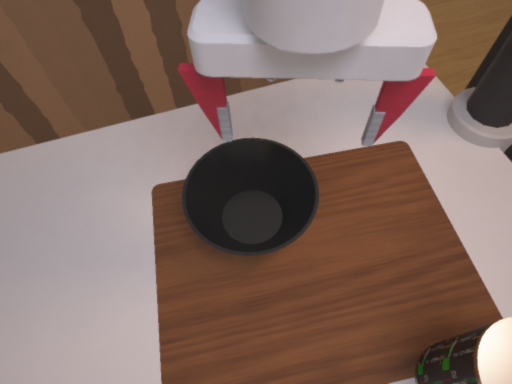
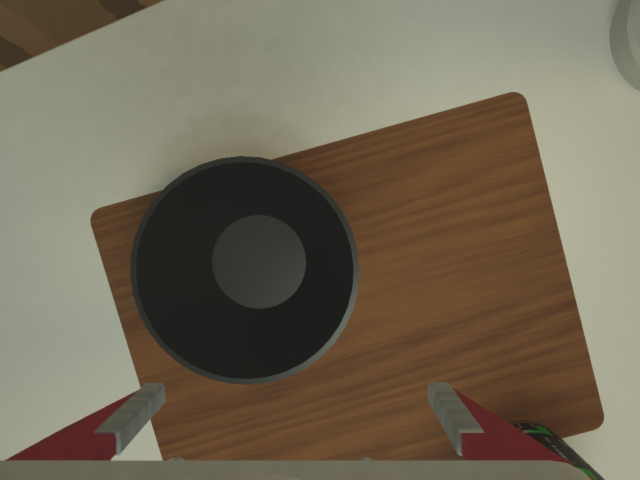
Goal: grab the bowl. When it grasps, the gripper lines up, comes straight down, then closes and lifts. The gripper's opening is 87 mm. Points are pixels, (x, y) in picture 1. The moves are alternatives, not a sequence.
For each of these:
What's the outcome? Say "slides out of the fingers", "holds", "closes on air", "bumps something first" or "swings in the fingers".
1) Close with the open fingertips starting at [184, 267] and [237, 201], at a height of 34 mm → swings in the fingers
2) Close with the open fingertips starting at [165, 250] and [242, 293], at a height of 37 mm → closes on air
